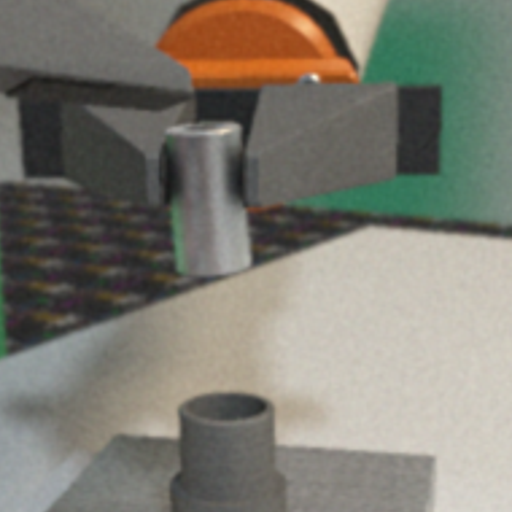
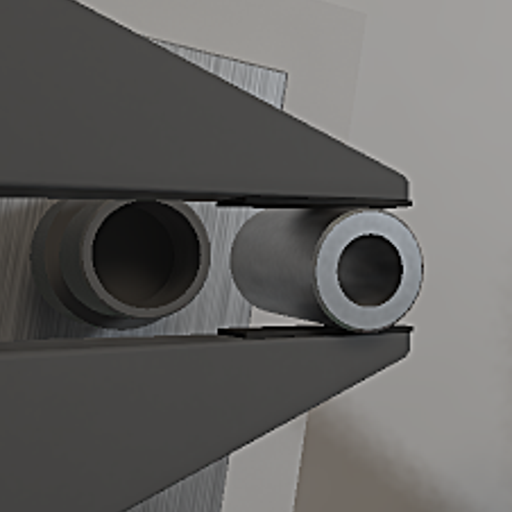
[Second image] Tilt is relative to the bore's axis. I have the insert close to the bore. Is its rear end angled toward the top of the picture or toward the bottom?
Bottom

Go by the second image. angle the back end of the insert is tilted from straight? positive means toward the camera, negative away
-2°

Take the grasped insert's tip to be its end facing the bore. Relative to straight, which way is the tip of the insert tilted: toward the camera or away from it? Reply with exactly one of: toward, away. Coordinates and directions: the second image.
toward

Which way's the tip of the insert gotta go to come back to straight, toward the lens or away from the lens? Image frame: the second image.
Away

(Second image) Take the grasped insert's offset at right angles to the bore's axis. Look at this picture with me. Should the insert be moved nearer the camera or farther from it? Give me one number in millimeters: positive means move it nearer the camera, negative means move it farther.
+8.5 mm

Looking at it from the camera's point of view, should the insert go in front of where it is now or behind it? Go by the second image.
front

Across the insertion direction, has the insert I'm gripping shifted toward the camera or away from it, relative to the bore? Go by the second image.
It has shifted away from the camera.

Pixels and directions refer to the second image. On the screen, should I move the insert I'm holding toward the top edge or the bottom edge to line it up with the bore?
top
